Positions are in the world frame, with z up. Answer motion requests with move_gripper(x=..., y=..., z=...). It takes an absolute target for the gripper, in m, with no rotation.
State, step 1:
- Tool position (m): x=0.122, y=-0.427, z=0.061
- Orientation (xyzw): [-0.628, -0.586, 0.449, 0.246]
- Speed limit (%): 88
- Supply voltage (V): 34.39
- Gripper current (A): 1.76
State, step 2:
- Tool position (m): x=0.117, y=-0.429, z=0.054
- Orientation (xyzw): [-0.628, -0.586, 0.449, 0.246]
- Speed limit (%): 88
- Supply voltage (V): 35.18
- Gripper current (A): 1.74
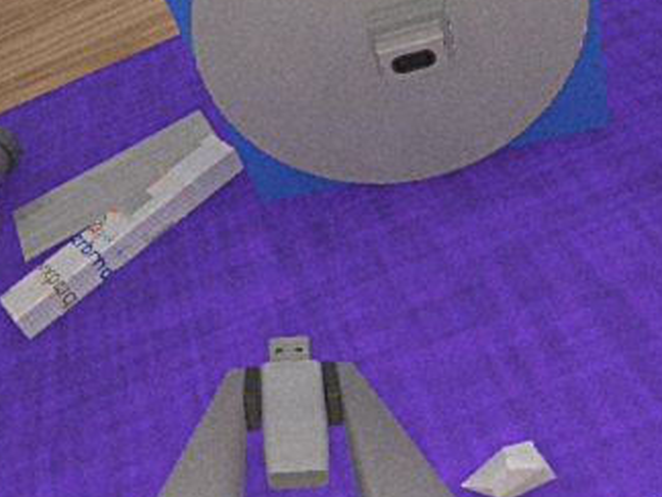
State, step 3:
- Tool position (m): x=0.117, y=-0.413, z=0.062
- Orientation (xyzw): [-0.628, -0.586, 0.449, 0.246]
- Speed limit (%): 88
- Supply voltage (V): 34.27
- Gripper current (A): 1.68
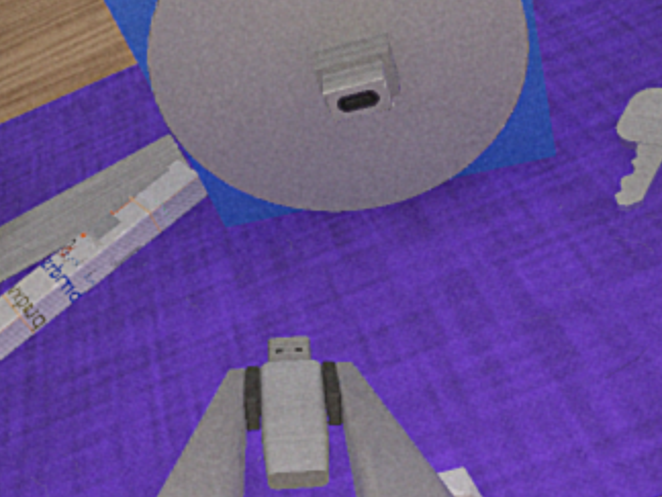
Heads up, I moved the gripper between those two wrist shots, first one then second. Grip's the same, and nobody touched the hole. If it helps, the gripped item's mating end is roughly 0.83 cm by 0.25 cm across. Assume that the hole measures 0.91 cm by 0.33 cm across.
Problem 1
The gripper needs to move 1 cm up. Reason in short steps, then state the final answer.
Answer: Now at x=0.117, y=-0.413, z=0.062
Move by x=0.000, y=0.000, z=0.010
x: 0.117 + 0.000 = 0.117
y: -0.413 + 0.000 = -0.413
z: 0.062 + 0.010 = 0.072
Answer: move_gripper(x=0.117, y=-0.413, z=0.072)
